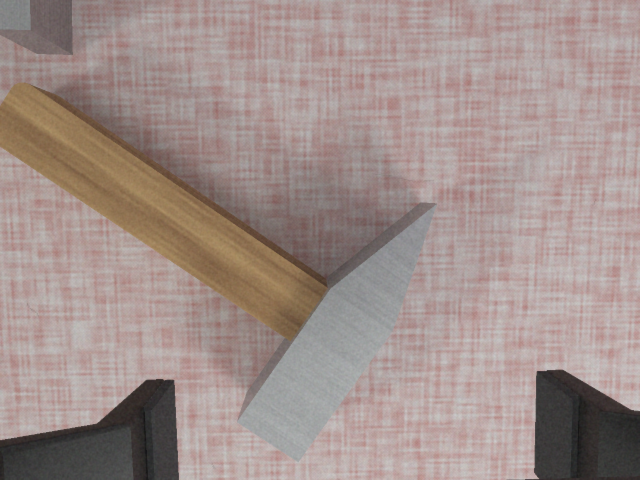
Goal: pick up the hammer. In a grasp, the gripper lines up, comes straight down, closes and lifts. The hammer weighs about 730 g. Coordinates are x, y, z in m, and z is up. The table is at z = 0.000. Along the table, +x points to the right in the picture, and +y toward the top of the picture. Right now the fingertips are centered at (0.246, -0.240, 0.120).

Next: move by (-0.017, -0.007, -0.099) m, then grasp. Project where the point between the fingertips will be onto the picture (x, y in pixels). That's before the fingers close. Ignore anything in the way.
(294, 333)

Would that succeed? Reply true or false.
false

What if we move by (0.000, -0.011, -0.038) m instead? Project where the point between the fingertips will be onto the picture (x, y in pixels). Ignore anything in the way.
(345, 404)

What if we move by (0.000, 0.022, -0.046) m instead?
(343, 288)
